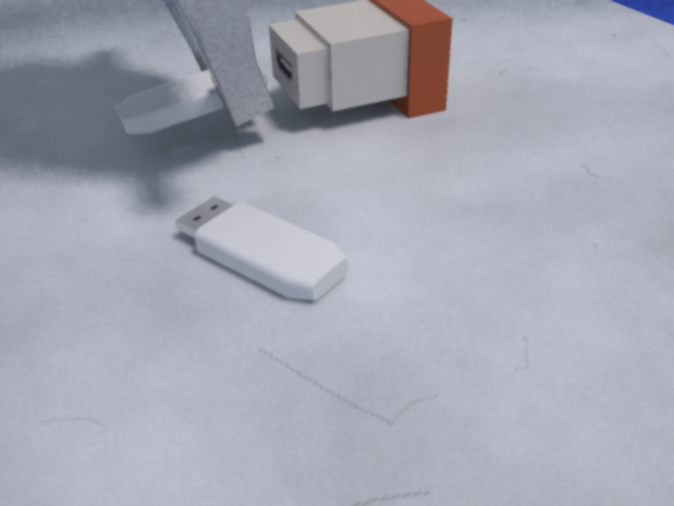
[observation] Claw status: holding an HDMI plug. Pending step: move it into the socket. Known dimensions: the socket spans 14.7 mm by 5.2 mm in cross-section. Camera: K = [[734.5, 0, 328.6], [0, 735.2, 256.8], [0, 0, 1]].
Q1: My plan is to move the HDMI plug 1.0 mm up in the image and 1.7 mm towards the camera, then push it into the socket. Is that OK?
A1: Not yet. Tilt the HDMI plug's rear end 7° up in the image, pivoting on its leading end. Roll it 3° clockwise, as seen from its rear end. Then make that move, and push it straight in.
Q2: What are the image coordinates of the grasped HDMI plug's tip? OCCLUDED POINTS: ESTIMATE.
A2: [260, 73]
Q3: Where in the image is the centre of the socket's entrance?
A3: [284, 65]
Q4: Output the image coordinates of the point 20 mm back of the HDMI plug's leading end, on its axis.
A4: [200, 93]
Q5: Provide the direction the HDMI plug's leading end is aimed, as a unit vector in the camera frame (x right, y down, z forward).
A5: [0.90, -0.36, 0.23]
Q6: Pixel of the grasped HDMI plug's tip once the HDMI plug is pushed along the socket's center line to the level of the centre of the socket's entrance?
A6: [283, 69]
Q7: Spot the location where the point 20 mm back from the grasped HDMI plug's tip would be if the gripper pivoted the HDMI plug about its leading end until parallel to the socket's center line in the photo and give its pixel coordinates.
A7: [198, 85]
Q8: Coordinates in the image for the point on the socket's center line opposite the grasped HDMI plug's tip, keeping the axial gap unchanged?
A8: [260, 70]
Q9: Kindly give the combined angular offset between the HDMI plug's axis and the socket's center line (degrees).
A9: 7°
